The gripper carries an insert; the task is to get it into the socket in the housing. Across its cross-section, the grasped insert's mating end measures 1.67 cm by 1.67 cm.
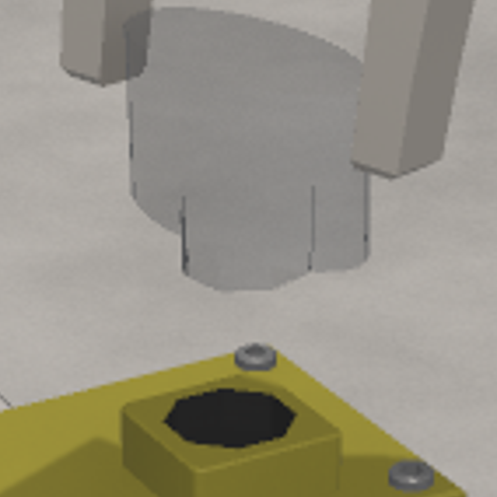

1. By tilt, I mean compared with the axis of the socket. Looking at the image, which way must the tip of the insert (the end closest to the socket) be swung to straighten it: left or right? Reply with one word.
left
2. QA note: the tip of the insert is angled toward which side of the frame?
Right
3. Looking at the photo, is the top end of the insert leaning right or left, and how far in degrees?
Left, 2°
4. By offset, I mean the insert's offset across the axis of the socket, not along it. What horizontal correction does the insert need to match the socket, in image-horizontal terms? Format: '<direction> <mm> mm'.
left 2 mm
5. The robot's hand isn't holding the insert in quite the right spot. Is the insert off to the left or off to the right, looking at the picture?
It's off to the right.
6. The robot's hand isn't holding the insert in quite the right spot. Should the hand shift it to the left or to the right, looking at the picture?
It should shift it to the left.
